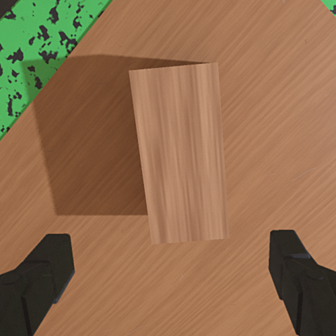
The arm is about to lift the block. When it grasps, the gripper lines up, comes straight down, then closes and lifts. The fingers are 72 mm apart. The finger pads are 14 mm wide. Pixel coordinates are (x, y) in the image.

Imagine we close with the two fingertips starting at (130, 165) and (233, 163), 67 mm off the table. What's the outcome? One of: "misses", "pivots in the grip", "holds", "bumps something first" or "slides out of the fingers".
misses
